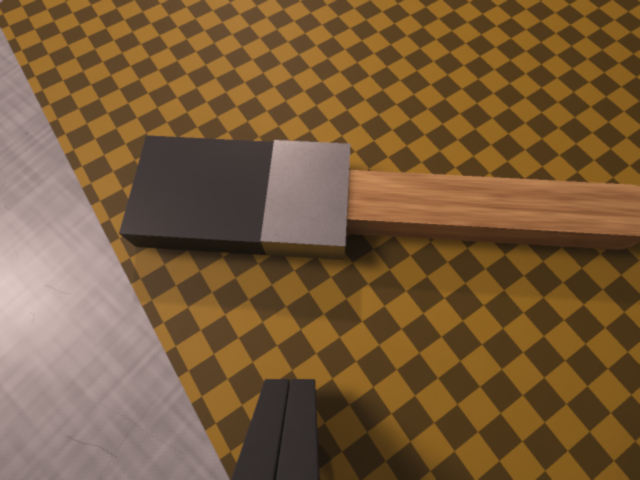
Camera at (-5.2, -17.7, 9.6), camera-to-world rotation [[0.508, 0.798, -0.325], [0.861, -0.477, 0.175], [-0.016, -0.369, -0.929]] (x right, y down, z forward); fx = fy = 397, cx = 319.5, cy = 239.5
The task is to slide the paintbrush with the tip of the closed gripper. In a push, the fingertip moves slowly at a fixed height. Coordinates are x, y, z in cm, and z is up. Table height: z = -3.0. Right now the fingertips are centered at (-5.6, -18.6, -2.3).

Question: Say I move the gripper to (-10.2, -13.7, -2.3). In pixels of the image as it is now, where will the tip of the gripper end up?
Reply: (351, 194)

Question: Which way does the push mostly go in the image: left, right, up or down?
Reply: up

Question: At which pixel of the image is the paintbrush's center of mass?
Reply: (348, 202)

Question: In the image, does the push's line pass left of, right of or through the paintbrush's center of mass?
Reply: Through it

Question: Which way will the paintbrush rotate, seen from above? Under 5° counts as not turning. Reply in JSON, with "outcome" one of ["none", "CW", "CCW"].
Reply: {"outcome": "none"}
